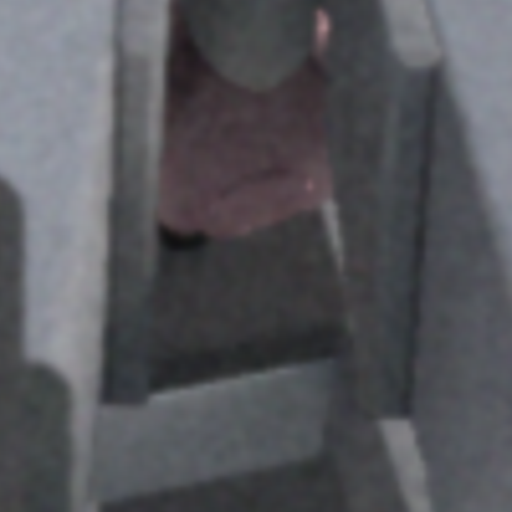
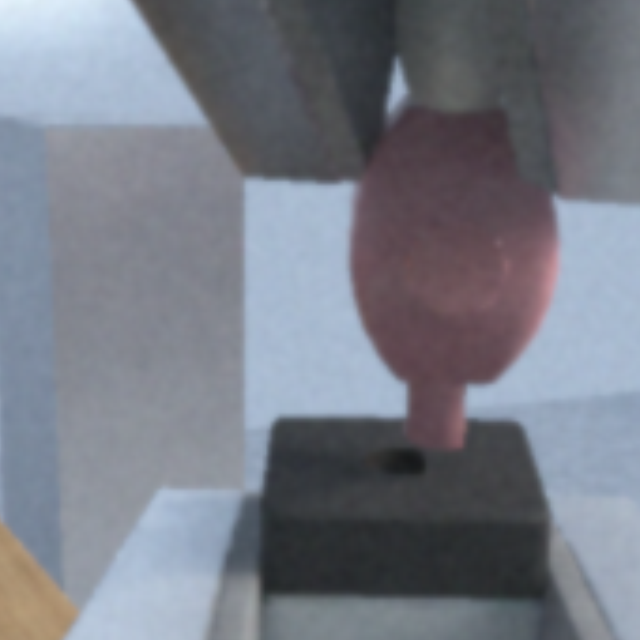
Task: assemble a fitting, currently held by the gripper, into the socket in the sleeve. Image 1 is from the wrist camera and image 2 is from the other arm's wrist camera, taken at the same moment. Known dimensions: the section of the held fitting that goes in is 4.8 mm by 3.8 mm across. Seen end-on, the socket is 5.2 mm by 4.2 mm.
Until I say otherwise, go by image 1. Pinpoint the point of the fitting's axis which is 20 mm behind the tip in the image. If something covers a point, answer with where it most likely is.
x=241, y=42

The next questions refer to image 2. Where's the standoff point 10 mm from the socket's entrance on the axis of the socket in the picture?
x=407, y=318

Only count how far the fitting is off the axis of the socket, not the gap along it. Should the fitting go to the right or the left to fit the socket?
It should go to the left.

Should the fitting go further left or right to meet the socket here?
left

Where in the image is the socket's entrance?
x=402, y=460

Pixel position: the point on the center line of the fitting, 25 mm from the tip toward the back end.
x=458, y=52

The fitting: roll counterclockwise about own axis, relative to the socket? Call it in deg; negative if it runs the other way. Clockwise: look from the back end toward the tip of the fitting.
0.0

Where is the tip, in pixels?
x=440, y=437

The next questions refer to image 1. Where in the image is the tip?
x=224, y=206

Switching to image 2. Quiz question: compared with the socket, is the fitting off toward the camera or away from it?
Toward it

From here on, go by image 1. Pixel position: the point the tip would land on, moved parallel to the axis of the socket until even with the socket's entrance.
x=222, y=221

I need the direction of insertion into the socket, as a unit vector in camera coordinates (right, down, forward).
[-0.03, 0.63, 0.78]

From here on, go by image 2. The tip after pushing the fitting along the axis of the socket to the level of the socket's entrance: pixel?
x=439, y=466

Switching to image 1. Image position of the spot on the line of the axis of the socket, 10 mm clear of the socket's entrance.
x=188, y=140

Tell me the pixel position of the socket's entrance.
x=182, y=215
